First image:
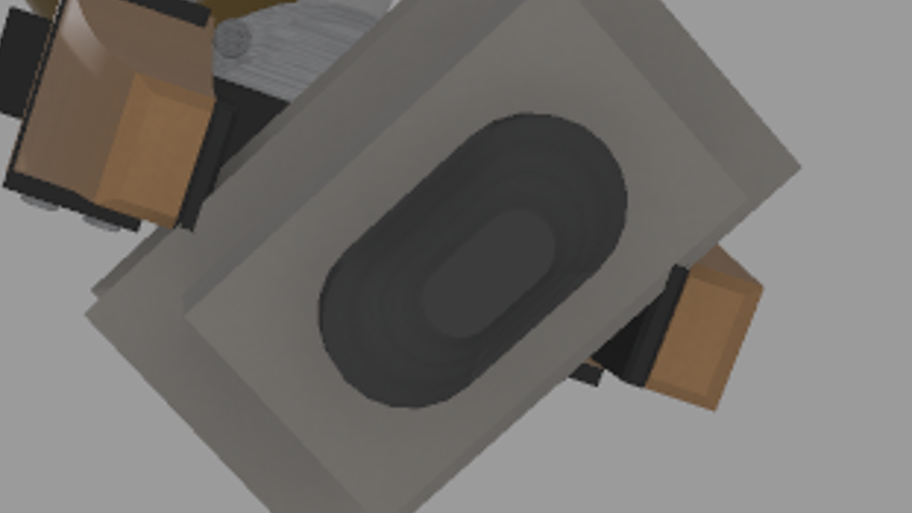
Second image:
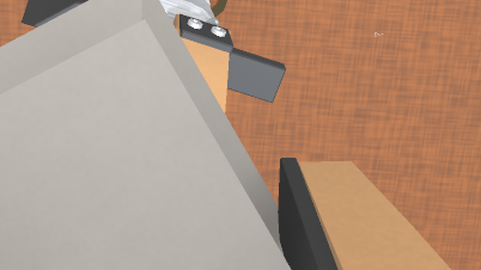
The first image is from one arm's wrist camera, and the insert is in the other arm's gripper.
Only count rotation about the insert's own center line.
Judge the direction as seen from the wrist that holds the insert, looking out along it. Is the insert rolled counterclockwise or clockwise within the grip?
counterclockwise

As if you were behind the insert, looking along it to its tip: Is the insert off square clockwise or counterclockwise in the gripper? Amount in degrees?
counterclockwise, 29 deg

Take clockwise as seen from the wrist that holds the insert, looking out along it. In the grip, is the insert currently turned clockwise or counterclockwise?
counterclockwise

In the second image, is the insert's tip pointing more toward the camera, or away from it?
away

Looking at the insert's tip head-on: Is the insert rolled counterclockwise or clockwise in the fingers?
clockwise
